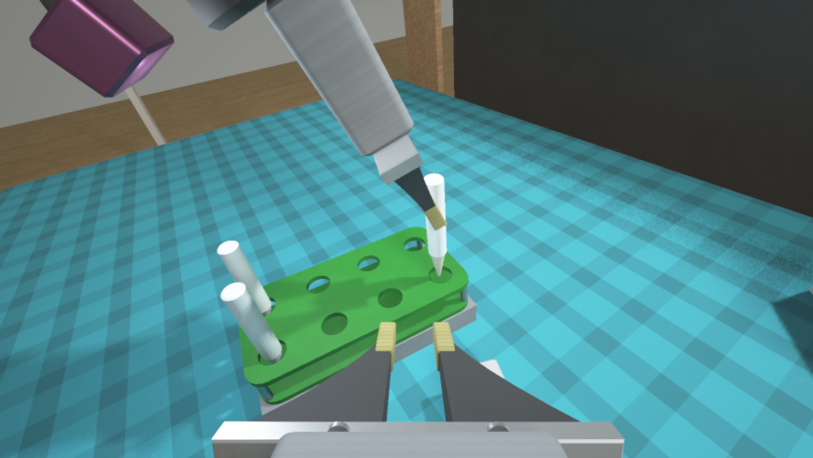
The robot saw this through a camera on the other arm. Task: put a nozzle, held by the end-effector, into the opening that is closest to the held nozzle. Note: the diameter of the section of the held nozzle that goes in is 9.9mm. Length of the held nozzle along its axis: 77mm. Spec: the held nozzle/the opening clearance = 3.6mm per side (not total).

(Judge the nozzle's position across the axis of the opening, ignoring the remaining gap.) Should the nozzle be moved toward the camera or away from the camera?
away from the camera
